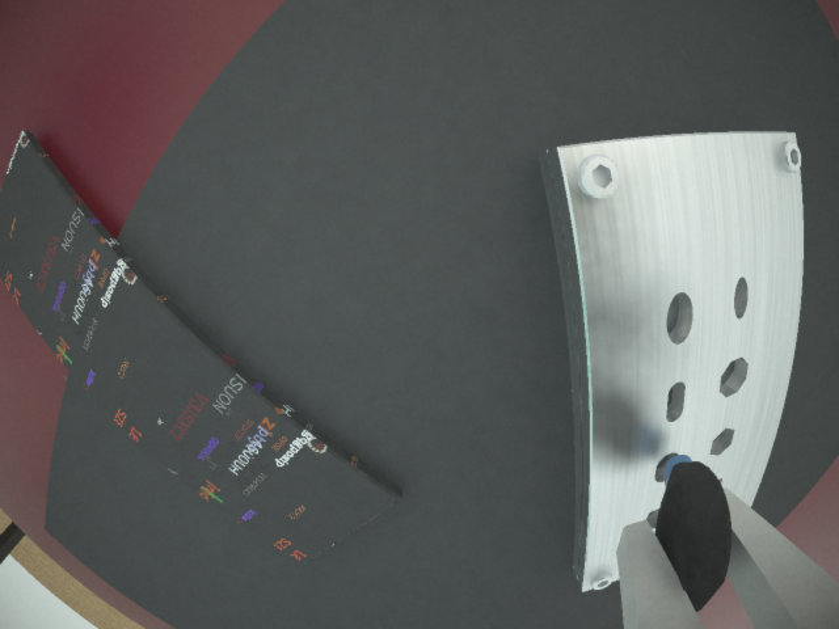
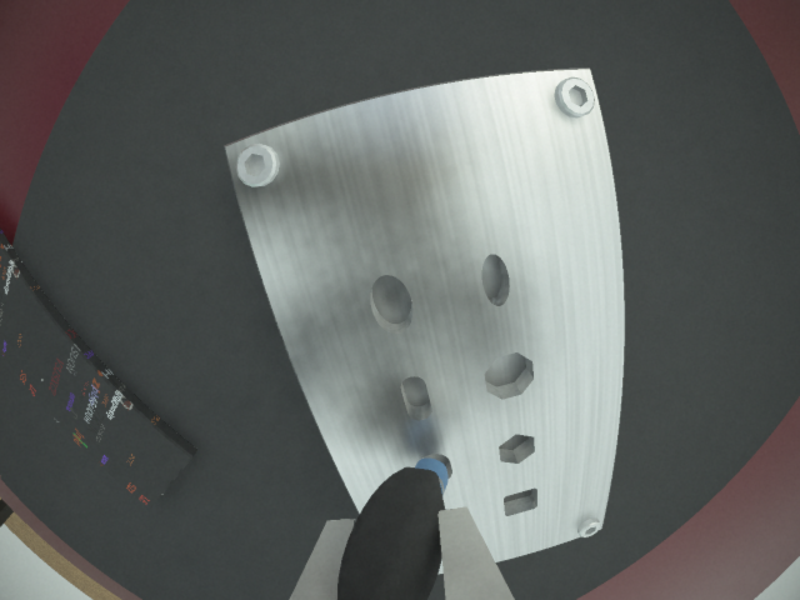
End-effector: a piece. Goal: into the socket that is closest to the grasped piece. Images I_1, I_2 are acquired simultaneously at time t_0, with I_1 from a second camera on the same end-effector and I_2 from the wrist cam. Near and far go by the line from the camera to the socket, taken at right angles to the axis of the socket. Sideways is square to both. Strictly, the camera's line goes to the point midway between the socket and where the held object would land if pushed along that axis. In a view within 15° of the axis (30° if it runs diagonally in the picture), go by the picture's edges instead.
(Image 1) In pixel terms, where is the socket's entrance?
[667, 467]
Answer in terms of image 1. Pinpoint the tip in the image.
[677, 467]
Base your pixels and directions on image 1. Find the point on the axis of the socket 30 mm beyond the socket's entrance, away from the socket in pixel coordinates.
[736, 558]
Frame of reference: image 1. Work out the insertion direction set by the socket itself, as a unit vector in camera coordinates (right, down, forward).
[-0.02, -0.30, 0.96]
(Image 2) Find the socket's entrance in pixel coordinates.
[435, 469]
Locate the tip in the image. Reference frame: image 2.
[433, 471]
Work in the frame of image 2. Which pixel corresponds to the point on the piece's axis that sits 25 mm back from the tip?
[386, 583]
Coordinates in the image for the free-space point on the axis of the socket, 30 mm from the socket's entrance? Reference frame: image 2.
[452, 594]
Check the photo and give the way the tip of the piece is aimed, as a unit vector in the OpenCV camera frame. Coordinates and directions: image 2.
[0.34, -0.42, 0.84]
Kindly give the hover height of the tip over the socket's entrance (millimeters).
4.3 mm
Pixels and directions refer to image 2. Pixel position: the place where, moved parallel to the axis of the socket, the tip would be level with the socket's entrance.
[431, 457]
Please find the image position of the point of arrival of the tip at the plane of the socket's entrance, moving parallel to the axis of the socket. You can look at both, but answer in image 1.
[668, 456]
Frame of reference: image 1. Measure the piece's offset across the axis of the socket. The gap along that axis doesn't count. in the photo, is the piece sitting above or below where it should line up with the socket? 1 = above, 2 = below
1
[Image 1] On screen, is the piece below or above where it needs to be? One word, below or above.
above
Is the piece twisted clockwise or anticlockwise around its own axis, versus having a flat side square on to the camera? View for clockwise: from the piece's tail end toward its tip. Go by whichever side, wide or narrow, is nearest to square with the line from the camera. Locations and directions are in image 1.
clockwise
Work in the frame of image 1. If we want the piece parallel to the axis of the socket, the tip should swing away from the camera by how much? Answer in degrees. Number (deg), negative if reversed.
-10
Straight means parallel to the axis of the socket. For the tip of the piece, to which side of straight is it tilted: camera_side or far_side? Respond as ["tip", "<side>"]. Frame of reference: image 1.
["tip", "far_side"]
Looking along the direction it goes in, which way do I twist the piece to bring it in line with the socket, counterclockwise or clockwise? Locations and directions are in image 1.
Twist it 3° counterclockwise.
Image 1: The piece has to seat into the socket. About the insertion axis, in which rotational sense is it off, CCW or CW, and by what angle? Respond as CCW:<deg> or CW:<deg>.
CW:3
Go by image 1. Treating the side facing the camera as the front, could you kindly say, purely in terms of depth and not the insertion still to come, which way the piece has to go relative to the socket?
Toward the back
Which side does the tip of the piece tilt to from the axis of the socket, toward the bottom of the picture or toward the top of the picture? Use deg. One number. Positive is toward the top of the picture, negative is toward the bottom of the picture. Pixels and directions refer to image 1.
21
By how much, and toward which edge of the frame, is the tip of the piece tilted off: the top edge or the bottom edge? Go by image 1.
21° toward the top edge
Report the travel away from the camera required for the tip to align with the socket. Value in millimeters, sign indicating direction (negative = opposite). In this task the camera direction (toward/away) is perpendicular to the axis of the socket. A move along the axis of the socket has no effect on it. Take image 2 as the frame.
3.8
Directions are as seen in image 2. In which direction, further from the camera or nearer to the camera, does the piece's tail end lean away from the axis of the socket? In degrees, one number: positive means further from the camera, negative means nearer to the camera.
6
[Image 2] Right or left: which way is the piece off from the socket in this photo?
It's off to the left.
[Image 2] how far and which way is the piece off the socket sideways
0.6 mm left
